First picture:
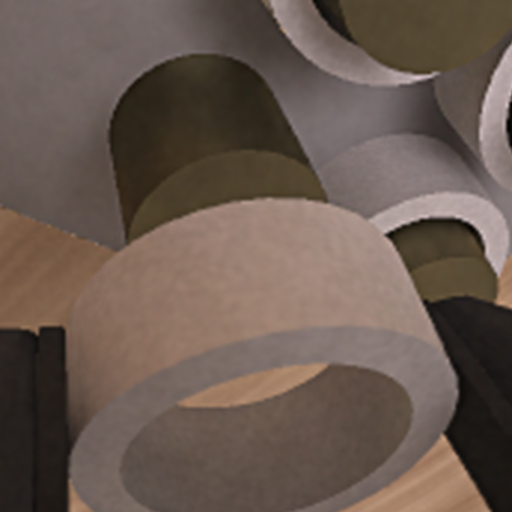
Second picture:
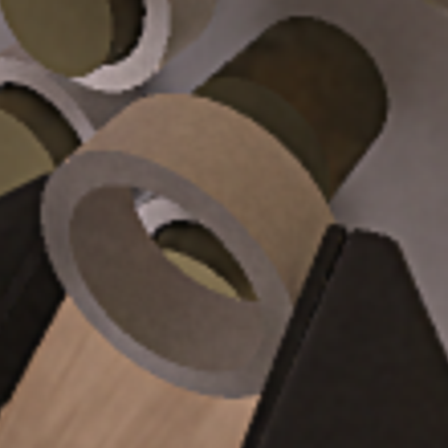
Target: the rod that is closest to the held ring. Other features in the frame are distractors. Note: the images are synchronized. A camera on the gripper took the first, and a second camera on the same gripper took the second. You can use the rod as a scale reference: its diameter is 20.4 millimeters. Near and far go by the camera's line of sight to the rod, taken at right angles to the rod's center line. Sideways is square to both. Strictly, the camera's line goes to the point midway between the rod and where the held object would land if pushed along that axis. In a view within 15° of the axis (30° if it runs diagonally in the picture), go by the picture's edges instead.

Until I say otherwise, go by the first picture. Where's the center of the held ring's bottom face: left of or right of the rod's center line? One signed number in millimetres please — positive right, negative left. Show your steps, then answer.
Leading end at (240, 332), rod at (230, 236)
Gap along the axis ≈ 12.3 mm
Pushed straight on, it lands at (211, 235)
Its miss has a component of 18.1 px left
Scale that way ≈ 10.24 px/mm
Offset = 18.1 / 10.24 = 1.8 mm
Final answer: -1.8

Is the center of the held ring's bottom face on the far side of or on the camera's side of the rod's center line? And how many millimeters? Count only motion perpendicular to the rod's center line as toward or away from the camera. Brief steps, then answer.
The first picture: leading end at (240, 332), rod at (230, 236)
The second picture: leading end at (216, 217), rod at (253, 156)
Let g be the gap along the axis, d the offset away from the first picture's camera, and s the offset to the right in the first picture
s ≈ -1.8 mm
In the first picture it looks 8.0 mm out along the axis: 0.7 g + 0.71 d + 0.01 s = 8.0
In the second picture it looks 7.7 mm out along the axis: 0.7 g - 0.31 d + 0.65 s = 7.7
Solving: g = 12.3 mm, d = -0.8 mm
Final answer: camera's side, 0.8 mm
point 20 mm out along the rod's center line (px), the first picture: (284, 404)
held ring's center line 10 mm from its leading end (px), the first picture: (263, 430)
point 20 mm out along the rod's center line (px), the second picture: (165, 251)
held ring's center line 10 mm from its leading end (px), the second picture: (172, 270)
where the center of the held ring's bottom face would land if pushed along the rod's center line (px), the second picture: (267, 160)

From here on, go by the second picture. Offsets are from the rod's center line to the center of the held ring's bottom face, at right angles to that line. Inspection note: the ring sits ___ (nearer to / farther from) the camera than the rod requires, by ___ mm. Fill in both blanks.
Nearer to, 1.2 mm

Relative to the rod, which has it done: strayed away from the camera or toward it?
toward
